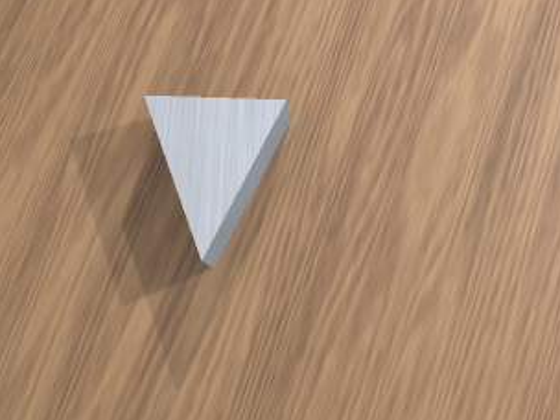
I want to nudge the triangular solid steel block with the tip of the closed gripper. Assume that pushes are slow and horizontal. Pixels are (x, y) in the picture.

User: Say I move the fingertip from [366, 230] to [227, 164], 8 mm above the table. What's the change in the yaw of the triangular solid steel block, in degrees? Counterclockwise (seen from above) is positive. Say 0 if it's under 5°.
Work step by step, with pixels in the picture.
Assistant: In the picture, it goes mostly left.
The center of mass is at [216, 158].
The push's line passes through the center of mass.
Pushing left, through the center of mass, slides it with almost no turn.
Answer: 0
